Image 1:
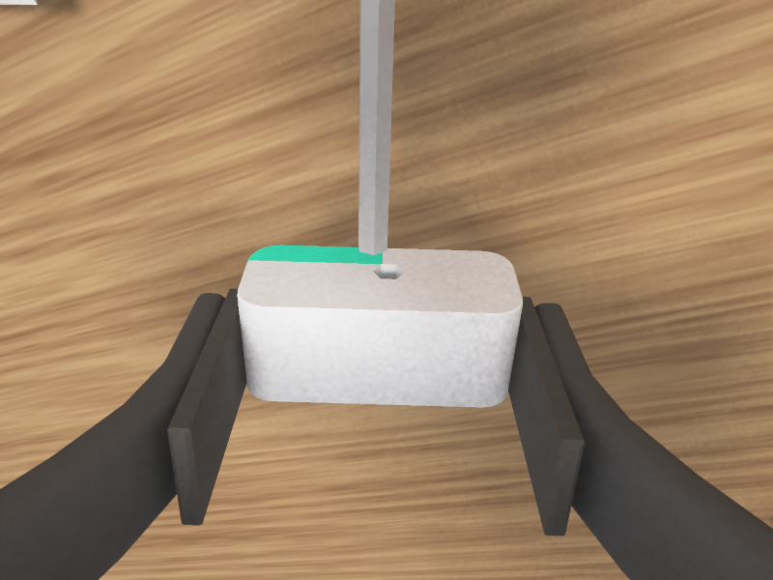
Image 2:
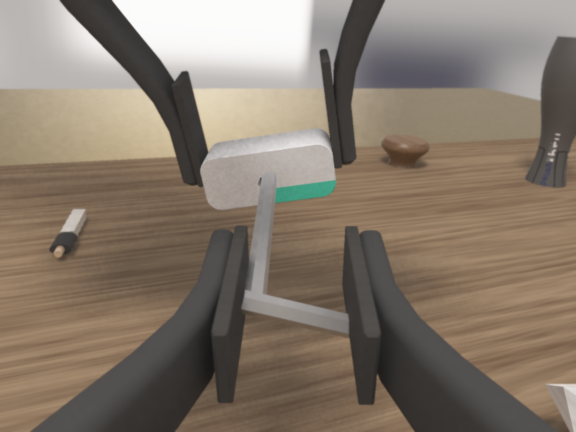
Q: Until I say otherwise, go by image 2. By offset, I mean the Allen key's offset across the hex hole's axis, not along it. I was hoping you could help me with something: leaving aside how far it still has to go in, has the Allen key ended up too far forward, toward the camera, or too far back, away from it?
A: forward
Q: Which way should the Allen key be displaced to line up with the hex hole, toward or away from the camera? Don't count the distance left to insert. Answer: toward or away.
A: away
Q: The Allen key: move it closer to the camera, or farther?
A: Farther
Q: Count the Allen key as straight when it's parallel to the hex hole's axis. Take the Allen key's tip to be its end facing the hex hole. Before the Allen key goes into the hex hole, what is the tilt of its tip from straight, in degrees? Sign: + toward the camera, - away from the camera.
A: +2°
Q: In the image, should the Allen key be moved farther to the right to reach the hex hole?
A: No
